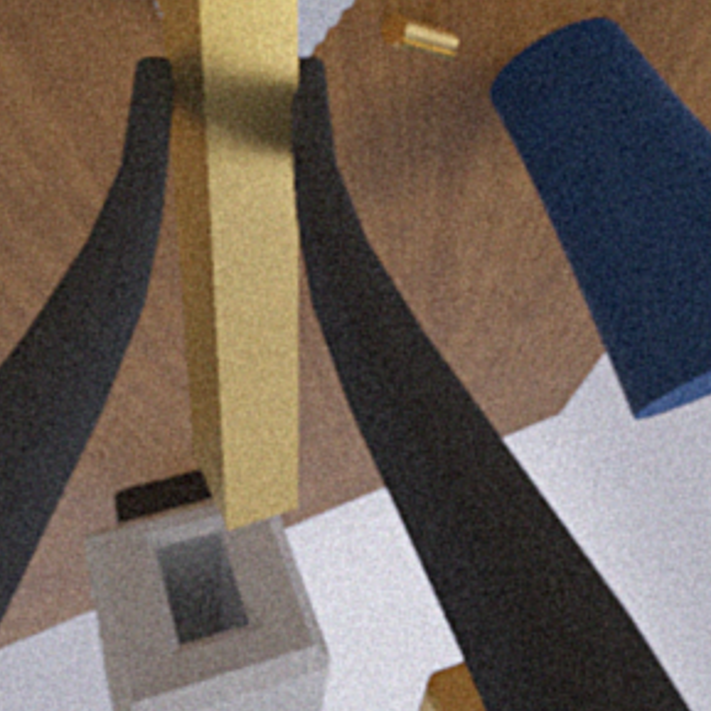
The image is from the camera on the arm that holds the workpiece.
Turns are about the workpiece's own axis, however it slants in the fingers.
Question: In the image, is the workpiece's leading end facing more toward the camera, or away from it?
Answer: away

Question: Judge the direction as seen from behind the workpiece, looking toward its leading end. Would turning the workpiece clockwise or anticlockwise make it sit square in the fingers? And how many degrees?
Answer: 20 degrees clockwise
